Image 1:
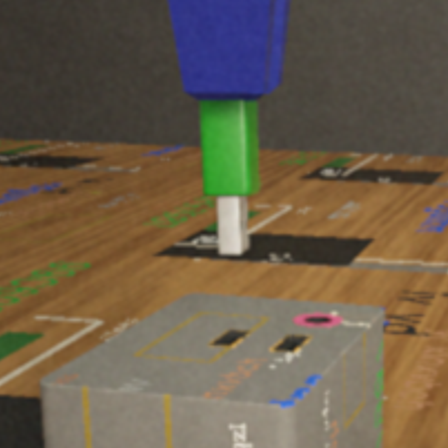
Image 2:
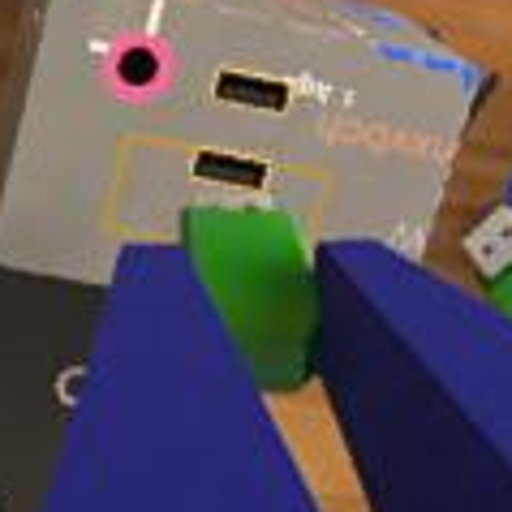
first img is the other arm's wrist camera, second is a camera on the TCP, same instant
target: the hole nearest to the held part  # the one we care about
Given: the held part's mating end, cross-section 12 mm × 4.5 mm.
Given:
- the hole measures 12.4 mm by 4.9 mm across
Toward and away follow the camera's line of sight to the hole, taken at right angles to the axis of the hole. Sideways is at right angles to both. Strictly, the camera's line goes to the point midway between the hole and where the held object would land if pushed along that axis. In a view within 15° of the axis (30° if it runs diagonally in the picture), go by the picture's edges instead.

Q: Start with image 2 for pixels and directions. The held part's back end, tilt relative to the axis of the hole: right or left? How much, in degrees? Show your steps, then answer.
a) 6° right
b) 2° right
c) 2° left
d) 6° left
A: Tip at x=228, y=205
30 mm back along its center line: x=245, y=294
If it were straight, that would be at x=270, y=289
The difference has a component of 24.7 px left
At about 7.72 px/mm, that's 24.7 / 7.72 = 3.2 mm
Its back end leans asin(3.2 / 30) = 6° that way, so its tip points right
Answer: d

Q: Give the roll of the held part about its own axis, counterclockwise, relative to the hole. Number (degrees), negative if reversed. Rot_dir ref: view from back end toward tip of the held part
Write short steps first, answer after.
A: Across its tip, its midline runs from x=189, y=204 to x=268, y=206
Matched to the hole, that would run from x=190, y=196 to x=266, y=214
So it's rolled about 12° counterclockwise
Answer: 12

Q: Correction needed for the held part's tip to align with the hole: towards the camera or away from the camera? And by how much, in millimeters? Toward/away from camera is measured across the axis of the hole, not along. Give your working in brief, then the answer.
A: Image 2: tip at x=228, y=205, hole at x=230, y=169
Image 1: tip at x=234, y=251, hole at x=230, y=338
Let g be the gap along the axis, d the offset away from image 2's camera, and s the offset to the right in image 2
s ≈ -2.8 mm
In image 2 it looks 4.7 mm out along the axis: 0.38 g + 0.92 d + 0.02 s = 4.7
In image 1 it looks 18.4 mm out along the axis: 0.96 g - 0.1 d - 0.26 s = 18.4
Solving: g = 18.2 mm, d = -2.3 mm
Answer: Away, 2.3 mm
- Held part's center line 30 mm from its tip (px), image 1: x=229, y=107
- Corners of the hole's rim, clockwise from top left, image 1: x=208, y=345, x=230, y=329, x=251, y=331, x=230, y=347
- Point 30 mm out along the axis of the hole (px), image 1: x=226, y=198
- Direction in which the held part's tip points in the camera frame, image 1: [0.01, 0.98, 0.19]
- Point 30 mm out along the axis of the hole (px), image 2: x=268, y=239
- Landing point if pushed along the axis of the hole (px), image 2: x=208, y=165
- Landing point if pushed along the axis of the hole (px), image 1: x=236, y=333
